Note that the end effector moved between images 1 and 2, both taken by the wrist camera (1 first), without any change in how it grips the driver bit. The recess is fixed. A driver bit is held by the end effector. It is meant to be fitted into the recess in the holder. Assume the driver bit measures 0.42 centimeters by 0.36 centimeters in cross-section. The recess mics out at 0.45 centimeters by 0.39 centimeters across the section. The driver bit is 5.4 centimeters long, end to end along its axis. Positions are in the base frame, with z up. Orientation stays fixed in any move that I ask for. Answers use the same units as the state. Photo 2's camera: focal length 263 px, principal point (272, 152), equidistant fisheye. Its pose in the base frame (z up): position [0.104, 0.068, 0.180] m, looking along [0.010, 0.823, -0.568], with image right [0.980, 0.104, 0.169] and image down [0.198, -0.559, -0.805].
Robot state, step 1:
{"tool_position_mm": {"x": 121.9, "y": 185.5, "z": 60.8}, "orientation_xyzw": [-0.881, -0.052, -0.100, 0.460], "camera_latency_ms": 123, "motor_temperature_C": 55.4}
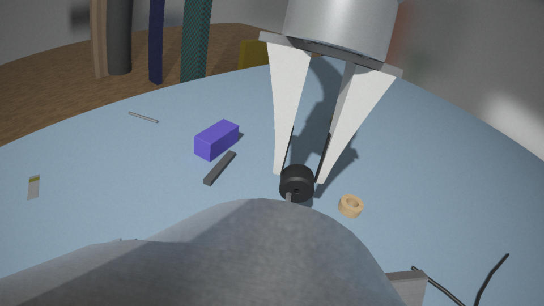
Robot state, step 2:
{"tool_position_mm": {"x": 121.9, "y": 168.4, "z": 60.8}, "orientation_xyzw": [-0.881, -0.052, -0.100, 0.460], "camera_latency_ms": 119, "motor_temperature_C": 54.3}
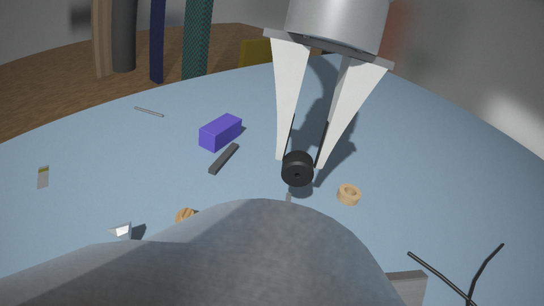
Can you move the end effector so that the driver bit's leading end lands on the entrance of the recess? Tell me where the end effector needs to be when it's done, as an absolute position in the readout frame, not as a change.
{"x": 126.8, "y": 187.9, "z": 62.3}
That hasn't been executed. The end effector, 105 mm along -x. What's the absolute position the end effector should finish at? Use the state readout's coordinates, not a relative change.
{"x": 16.9, "y": 168.4, "z": 60.8}
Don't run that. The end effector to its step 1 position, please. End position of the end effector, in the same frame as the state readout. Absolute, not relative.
{"x": 121.9, "y": 185.5, "z": 60.8}
